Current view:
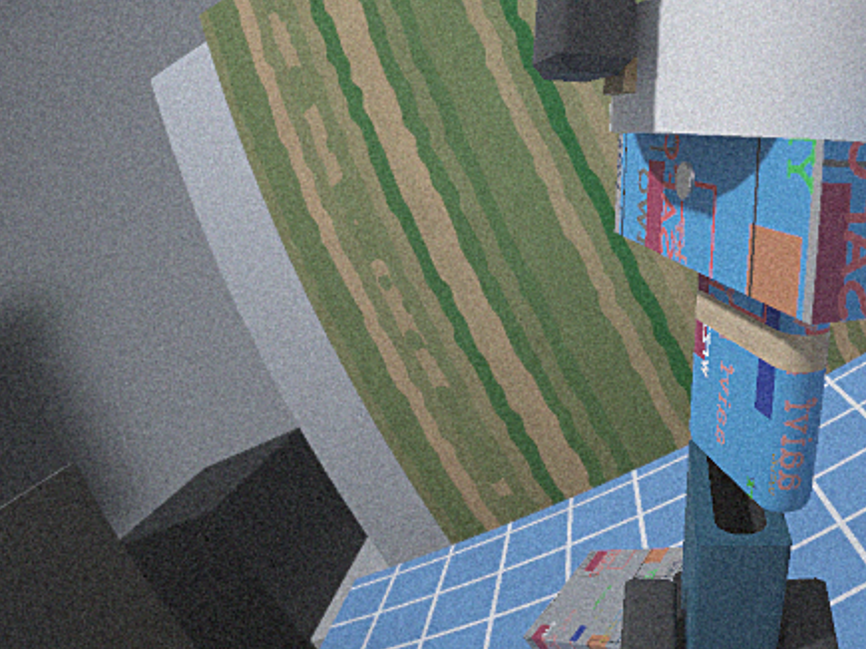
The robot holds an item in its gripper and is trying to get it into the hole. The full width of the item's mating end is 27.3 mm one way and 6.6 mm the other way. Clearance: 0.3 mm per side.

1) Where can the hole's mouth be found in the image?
(733,485)

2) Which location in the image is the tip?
(744,467)

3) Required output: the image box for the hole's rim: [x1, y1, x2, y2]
[705, 446, 769, 533]

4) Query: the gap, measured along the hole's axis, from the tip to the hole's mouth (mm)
7.4

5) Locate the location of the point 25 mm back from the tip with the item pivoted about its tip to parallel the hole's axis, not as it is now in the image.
(758,289)

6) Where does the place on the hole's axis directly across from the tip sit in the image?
(737,442)

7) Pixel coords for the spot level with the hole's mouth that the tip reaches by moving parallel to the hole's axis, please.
(740,512)

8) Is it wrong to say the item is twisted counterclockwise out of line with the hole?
No

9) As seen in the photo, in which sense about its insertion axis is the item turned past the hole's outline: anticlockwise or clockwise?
anticlockwise

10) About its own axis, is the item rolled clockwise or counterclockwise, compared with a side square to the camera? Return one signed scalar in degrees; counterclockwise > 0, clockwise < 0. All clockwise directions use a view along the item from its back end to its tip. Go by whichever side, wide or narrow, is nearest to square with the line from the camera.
30

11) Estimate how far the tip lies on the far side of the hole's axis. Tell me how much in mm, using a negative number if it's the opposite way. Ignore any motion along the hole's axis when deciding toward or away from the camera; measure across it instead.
-8.0

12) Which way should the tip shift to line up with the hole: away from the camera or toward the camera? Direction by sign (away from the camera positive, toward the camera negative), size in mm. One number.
8.0

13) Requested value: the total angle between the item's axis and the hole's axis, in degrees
0
